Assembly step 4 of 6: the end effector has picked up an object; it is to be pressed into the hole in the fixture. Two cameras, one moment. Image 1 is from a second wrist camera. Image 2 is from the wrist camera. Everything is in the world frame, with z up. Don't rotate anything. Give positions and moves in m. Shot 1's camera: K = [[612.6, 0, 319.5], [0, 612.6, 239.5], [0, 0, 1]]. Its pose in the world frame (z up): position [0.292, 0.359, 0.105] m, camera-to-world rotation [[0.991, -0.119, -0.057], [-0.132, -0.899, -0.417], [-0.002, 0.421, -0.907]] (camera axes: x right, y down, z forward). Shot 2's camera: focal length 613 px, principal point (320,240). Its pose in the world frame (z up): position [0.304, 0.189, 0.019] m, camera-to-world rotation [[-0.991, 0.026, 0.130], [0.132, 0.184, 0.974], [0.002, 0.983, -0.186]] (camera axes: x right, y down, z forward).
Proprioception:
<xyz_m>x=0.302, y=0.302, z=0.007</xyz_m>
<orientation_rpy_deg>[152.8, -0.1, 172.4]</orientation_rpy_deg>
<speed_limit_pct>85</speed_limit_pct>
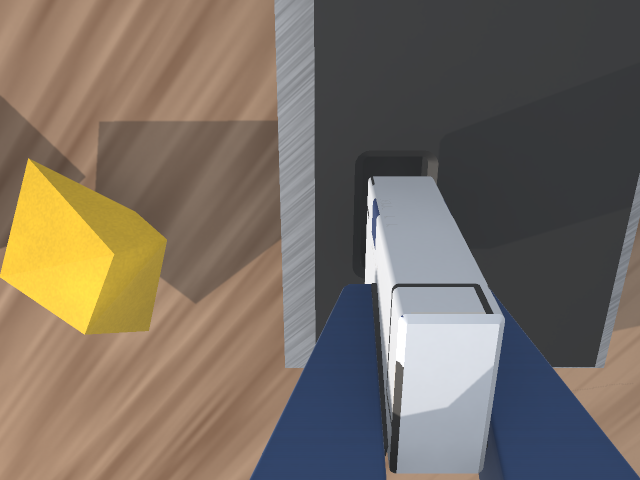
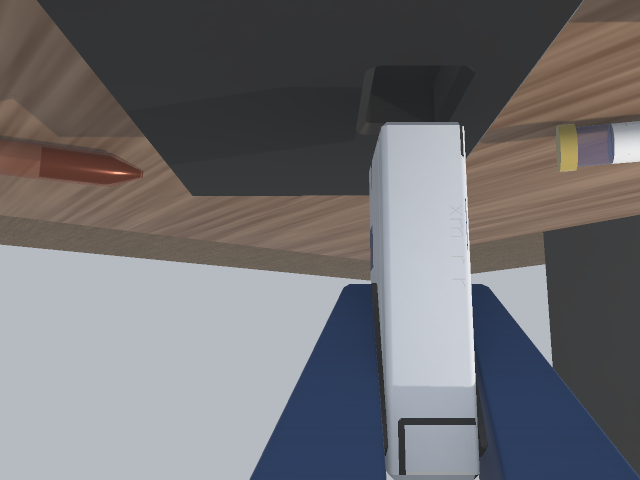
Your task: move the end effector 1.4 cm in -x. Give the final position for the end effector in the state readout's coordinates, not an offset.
x=0.288, y=0.302, z=0.007
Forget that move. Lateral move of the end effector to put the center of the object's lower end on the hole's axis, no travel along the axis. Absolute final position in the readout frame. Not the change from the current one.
x=0.302, y=0.302, z=0.007
